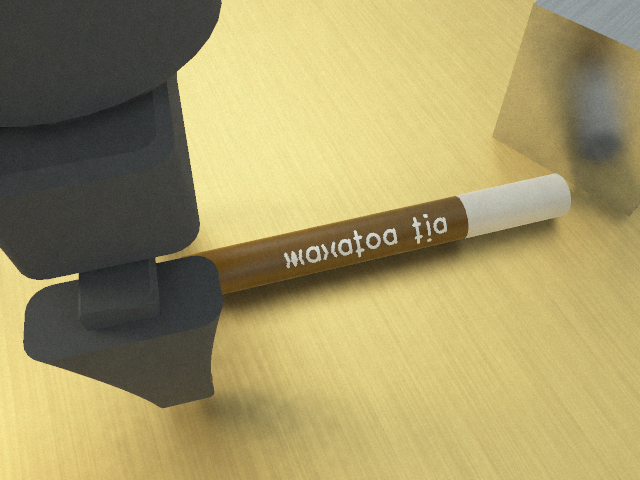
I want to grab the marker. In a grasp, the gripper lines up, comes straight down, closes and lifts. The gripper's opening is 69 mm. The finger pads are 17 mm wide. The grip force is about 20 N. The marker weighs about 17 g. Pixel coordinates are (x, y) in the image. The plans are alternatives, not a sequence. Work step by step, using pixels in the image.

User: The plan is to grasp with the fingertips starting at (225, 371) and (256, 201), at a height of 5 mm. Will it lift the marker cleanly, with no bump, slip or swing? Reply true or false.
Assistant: Way in: clear.
The fingers overlap it by 11 mm from their tips.
Width at the pads: 22 mm
Once gripped, the pads press on it head-on.
Weight: about 17 g
Center of mass: (381, 234), 51 mm horizontally from the middle of where it's gripped
The pads can hold that.
Answer: true

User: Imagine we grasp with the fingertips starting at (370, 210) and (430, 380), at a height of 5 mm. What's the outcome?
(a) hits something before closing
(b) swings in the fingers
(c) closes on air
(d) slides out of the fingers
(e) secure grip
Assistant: Way in: clear.
The fingers overlap it by 11 mm from their tips.
Width at the pads: 16 mm
Once gripped, the pads press on it head-on.
Weight: about 17 g
Center of mass: (381, 234), 0 mm horizontally from the middle of where it's gripped
The pads can hold that.
Answer: e

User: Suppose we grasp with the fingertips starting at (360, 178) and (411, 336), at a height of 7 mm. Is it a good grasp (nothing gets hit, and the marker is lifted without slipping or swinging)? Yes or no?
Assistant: Way in: clear.
The fingers overlap it by 9 mm from their tips.
Width at the pads: 15 mm
Once gripped, the pads press on it head-on.
Weight: about 17 g
Center of mass: (381, 234), 1 mm horizontally from the middle of where it's gripped
The pads can hold that.
Answer: Yes

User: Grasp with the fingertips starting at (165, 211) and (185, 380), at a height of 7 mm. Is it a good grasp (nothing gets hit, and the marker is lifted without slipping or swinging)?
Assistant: Way in: clear.
The fingers overlap it by 10 mm from their tips.
Width at the pads: 15 mm
Once gripped, the pads press on it head-on.
Weight: about 17 g
Center of mass: (381, 234), 69 mm horizontally from the middle of where it's gripped
The pads can hold that.
Answer: Yes.

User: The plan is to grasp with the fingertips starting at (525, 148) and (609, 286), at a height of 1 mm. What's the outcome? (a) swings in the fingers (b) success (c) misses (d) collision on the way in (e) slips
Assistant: Way in: a finger hits the solid steel cube at (565, 18).
Answer: d
